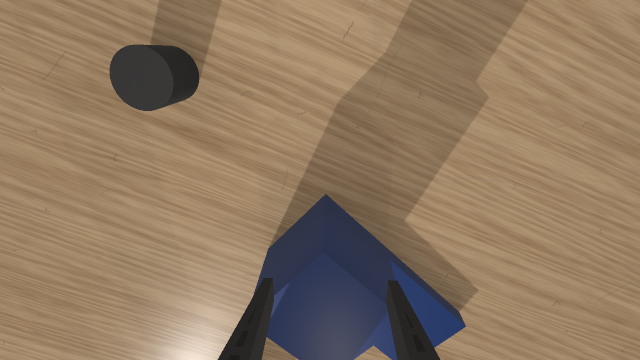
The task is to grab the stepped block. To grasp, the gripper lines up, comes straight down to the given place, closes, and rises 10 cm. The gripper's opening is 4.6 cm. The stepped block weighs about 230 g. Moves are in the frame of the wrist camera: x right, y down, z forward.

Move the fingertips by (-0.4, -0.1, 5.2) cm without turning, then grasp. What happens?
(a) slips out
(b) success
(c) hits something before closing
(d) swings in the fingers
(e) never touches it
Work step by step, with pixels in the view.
Open fingertips: (279, 257) and (362, 259)
Their height above the table: 3.1 cm
Way in: a finger hits the stepped block at (375, 308).
Answer: c

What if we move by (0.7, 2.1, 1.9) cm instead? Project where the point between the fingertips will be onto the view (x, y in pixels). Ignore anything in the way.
(343, 322)

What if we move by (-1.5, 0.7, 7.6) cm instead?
(303, 262)

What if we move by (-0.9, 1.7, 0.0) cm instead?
(307, 331)

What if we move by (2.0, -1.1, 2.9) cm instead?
(369, 247)

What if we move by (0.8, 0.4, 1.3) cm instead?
(346, 289)

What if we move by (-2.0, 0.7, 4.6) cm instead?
(291, 275)

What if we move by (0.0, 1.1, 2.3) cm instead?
(328, 296)
